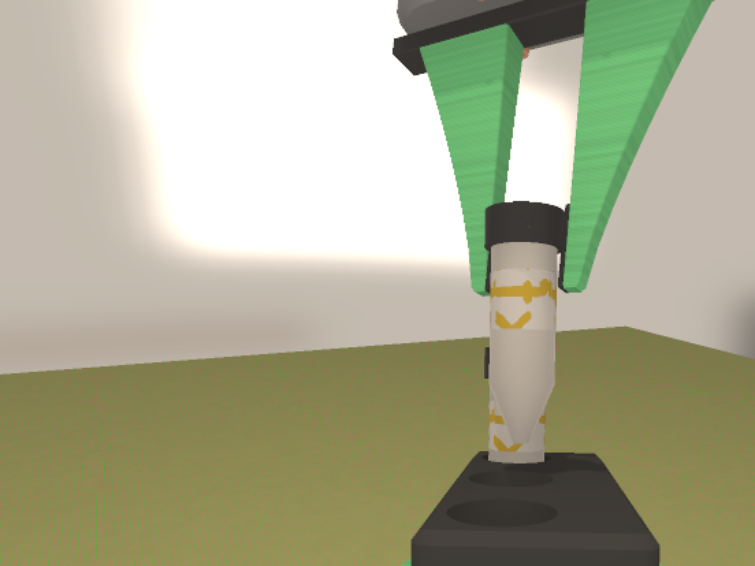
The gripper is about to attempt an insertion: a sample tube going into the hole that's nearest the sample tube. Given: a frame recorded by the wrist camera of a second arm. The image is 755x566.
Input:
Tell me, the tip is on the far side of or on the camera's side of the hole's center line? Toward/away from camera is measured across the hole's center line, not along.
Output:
far side
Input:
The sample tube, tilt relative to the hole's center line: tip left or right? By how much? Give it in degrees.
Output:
0°
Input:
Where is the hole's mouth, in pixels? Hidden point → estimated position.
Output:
(511, 478)
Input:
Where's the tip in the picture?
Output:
(520, 442)
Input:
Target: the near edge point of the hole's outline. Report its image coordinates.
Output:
(510, 486)
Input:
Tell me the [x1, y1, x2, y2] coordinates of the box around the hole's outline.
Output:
[468, 470, 553, 486]
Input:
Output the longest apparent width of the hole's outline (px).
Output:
85 px
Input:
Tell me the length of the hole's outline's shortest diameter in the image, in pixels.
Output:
16 px
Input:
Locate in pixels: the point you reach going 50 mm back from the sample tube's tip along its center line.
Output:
(524, 252)
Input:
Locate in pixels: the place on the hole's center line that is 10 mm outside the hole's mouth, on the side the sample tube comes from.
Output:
(511, 438)
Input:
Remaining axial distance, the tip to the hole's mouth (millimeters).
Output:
7.8 mm
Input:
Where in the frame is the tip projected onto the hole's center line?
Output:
(511, 447)
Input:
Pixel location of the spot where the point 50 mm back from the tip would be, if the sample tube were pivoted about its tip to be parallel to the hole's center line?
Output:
(524, 252)
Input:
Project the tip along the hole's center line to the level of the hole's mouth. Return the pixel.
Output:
(519, 471)
